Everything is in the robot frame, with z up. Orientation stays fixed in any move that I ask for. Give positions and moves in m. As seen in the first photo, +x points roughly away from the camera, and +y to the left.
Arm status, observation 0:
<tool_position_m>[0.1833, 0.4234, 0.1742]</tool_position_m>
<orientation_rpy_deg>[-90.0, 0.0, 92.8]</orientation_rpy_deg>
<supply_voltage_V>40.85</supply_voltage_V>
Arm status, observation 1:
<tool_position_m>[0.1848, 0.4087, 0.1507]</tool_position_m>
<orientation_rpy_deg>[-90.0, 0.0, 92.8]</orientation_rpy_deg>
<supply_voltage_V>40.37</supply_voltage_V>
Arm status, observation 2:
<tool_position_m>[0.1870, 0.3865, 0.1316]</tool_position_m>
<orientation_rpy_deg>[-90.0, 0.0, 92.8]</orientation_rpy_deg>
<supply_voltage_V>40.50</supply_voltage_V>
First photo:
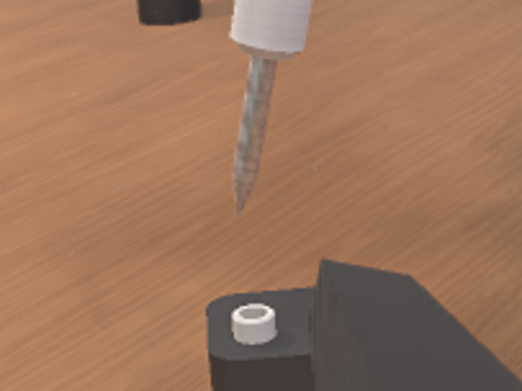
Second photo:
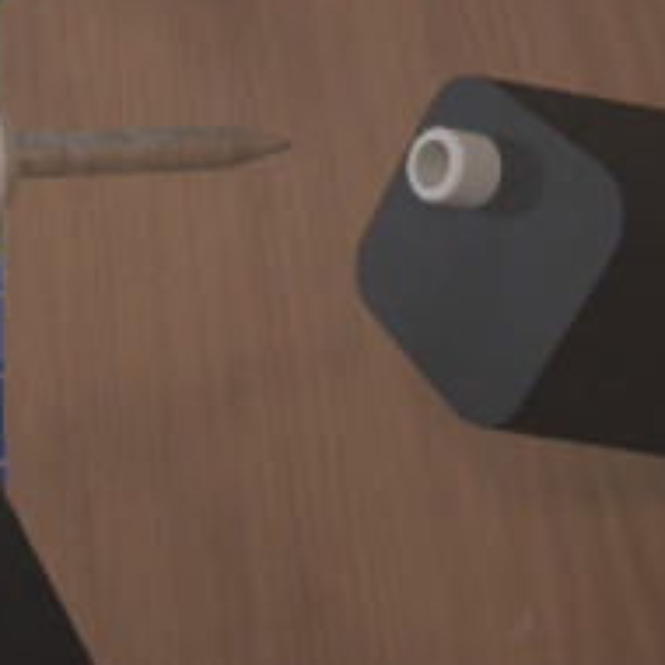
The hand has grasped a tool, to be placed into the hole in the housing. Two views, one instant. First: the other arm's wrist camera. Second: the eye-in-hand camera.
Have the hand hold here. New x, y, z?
[0.1870, 0.3865, 0.1316]

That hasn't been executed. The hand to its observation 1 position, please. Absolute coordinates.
[0.1848, 0.4087, 0.1507]

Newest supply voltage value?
40.50 V
